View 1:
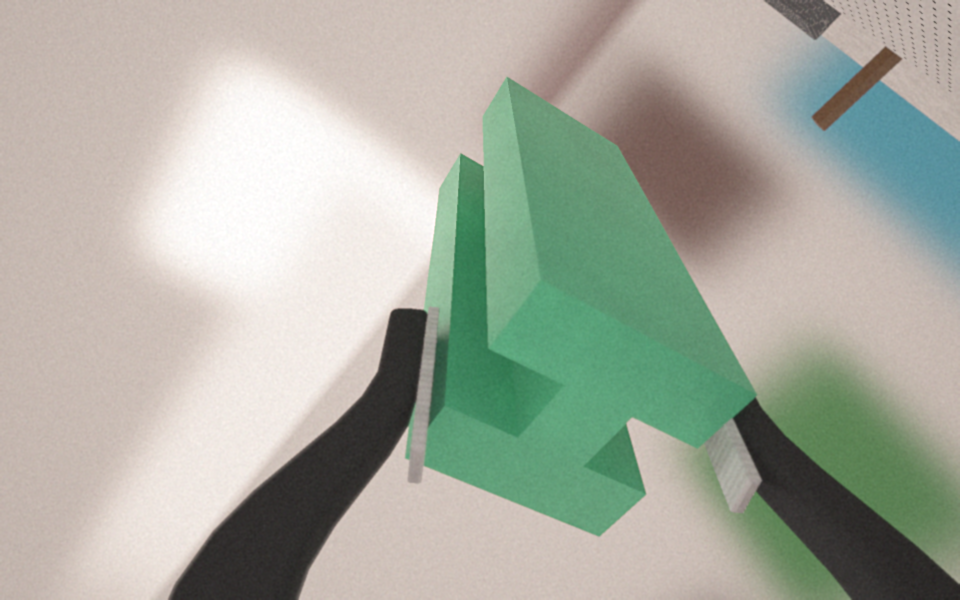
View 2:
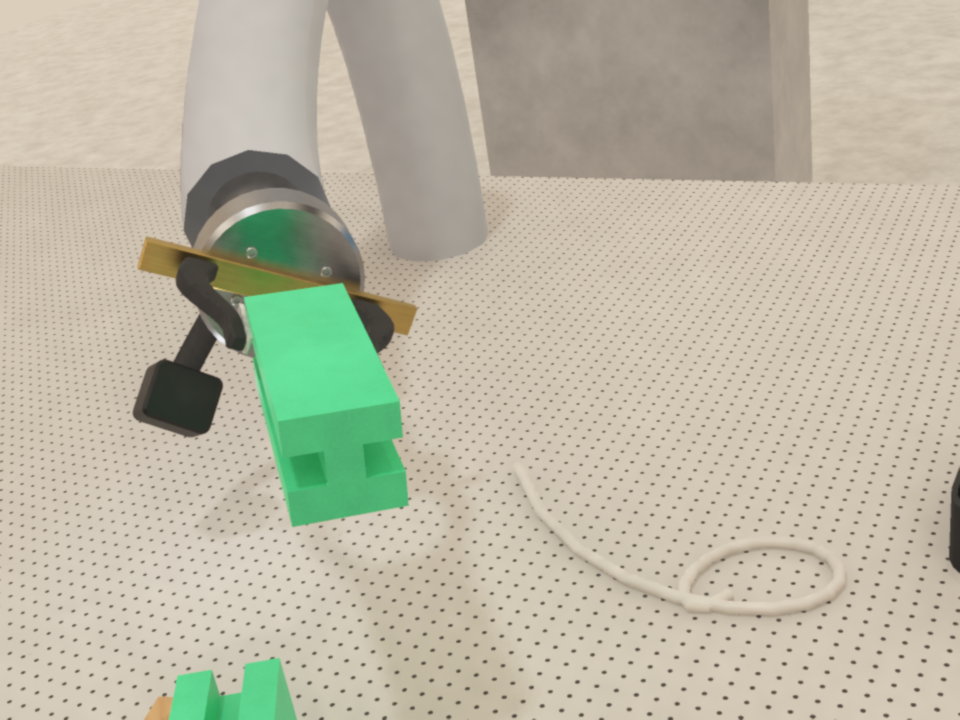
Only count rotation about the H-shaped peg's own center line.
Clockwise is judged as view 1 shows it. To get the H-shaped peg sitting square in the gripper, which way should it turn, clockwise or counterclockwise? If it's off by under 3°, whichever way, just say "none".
counterclockwise
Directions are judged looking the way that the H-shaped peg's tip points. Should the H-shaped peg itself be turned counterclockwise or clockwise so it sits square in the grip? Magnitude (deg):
23.6° counterclockwise
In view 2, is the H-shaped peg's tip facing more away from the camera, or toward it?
toward
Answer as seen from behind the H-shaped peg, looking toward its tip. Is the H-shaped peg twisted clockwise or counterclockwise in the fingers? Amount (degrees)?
23.6° clockwise
